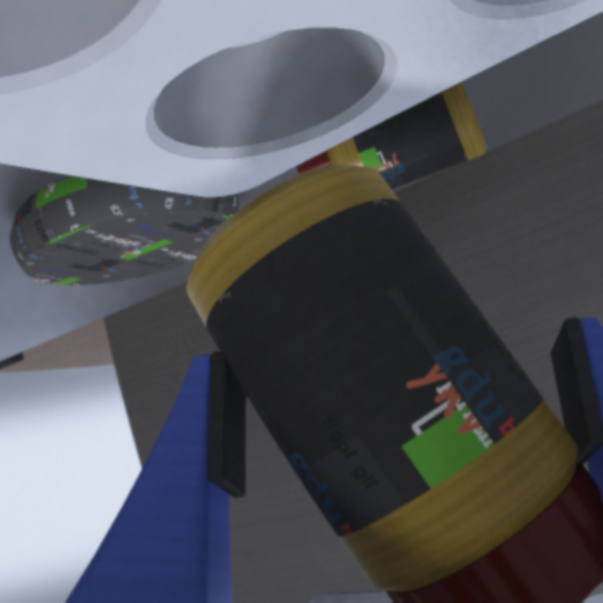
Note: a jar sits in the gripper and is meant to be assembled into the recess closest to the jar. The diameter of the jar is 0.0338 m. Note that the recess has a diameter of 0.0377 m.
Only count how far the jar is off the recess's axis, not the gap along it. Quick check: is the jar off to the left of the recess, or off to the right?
It's off to the left.
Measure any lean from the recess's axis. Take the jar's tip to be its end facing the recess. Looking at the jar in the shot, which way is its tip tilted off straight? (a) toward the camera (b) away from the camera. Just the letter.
b
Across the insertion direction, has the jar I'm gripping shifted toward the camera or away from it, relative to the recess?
It has shifted away from the camera.
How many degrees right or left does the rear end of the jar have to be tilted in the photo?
16° left.
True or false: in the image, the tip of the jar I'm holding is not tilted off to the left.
False
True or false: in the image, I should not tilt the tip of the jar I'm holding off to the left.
True
